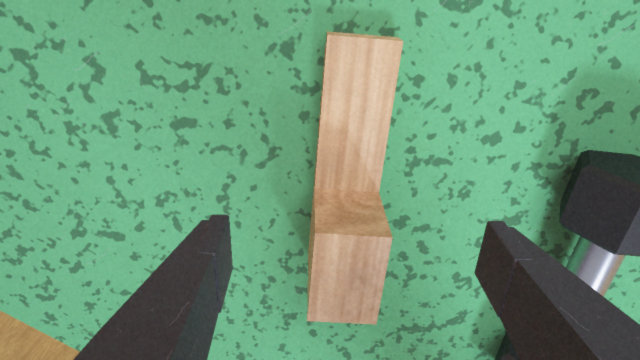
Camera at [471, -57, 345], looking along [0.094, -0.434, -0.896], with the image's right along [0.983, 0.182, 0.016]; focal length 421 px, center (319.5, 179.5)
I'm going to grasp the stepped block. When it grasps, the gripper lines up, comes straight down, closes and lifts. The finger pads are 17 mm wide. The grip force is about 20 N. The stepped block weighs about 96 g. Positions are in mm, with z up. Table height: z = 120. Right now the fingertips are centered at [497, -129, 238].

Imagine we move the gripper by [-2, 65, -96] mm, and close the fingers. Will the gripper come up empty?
Yes

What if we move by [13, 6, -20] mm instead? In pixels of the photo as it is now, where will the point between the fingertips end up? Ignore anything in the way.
[392, 203]

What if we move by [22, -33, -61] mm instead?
[374, 234]

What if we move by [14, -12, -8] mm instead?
[385, 266]

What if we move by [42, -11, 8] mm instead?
[483, 307]
